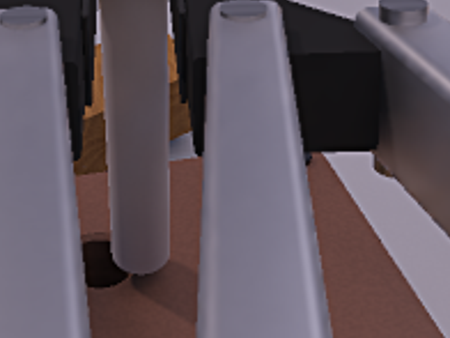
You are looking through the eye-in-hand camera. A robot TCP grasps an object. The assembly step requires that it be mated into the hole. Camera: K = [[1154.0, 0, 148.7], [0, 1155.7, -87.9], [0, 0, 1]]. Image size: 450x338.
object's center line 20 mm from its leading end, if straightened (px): [145, 148]
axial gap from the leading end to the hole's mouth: 3.9 mm
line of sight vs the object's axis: 41°
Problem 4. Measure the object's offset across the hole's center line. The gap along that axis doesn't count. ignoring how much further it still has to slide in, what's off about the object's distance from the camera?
it's too close
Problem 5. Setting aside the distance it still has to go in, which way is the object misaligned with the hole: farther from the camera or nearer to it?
Nearer
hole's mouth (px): [99, 259]
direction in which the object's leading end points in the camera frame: [0.02, 0.84, 0.55]
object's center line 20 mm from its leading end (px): [138, 159]
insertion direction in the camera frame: [-0.03, 0.89, 0.45]
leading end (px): [141, 250]
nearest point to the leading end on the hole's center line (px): [99, 241]
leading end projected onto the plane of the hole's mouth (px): [140, 269]
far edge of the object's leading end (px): [141, 228]
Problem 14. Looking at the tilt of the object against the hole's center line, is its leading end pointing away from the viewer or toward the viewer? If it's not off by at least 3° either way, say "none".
away
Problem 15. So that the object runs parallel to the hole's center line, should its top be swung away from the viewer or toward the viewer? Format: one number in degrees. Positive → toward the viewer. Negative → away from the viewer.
-7
